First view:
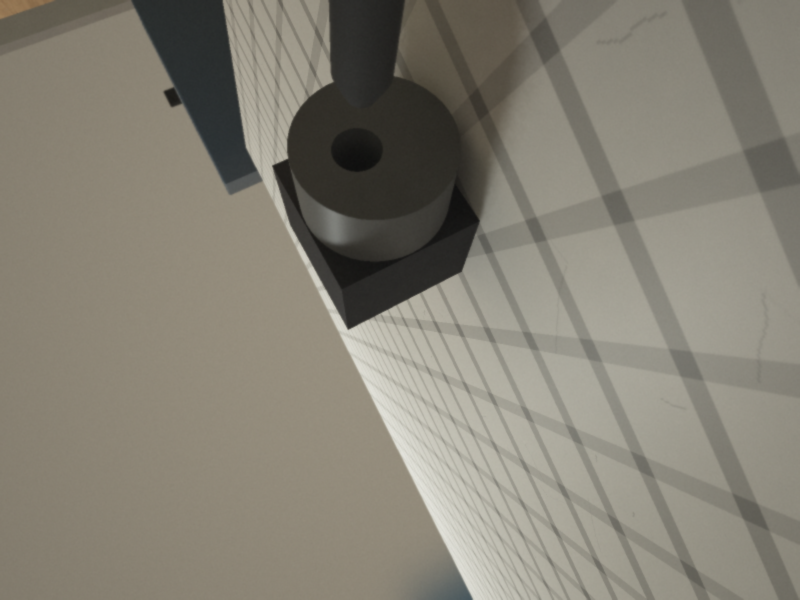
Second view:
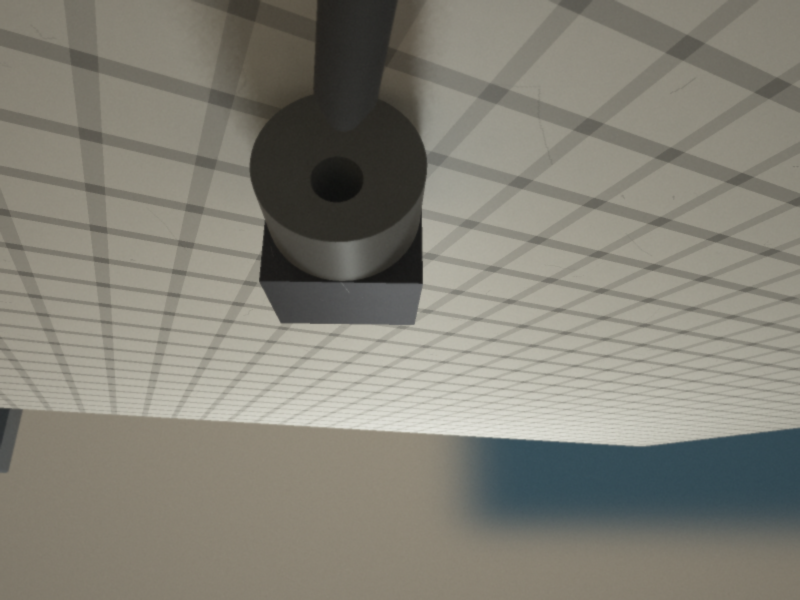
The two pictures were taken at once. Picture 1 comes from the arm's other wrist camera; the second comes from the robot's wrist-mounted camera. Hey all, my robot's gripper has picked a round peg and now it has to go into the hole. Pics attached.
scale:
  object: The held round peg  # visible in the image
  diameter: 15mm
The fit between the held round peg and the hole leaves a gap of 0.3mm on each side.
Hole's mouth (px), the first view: [357, 149]
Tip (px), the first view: [360, 93]
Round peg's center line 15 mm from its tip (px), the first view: [363, 54]
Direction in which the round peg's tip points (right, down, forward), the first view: [-0.10, 0.23, 0.97]
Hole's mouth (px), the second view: [337, 179]
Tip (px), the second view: [342, 117]
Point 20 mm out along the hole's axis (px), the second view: [331, 136]
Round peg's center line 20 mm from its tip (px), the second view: [350, 56]
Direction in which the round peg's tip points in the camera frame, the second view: [-0.17, 0.34, 0.92]
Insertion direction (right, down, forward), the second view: [-0.04, 0.35, 0.94]
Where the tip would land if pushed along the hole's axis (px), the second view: [347, 178]
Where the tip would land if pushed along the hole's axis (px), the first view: [363, 156]
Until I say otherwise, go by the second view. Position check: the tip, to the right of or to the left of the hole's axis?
Right
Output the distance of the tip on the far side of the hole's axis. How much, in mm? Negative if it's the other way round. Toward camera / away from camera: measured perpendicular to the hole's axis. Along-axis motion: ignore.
0.1
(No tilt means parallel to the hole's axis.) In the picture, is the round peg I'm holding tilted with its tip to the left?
Yes
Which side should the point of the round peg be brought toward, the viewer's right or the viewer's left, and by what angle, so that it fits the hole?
The viewer's right, 8°
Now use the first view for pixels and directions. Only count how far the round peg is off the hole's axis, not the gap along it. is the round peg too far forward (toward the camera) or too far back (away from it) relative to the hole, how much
too far forward, 2.6 mm
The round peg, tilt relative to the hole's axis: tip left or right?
Left
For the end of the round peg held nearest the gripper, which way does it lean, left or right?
right
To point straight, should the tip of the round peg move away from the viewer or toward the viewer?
toward
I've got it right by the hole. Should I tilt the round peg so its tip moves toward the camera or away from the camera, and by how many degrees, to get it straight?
Tip toward the camera, 7°
